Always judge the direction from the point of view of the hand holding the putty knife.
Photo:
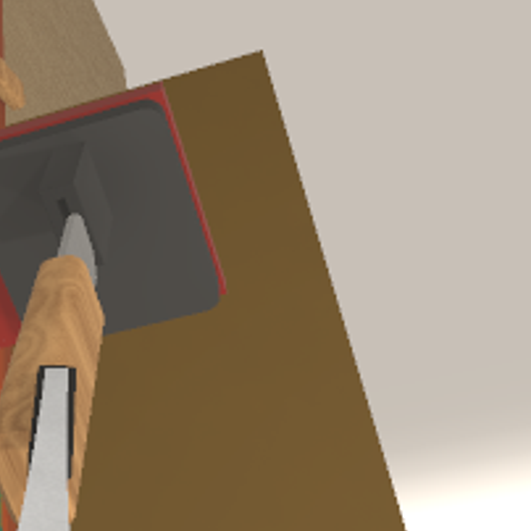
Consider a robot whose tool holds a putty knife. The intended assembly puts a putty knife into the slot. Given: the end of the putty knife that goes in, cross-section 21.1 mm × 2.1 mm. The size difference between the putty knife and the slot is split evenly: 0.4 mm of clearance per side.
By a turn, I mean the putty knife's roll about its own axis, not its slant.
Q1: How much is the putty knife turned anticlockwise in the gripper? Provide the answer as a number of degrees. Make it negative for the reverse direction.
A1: 20
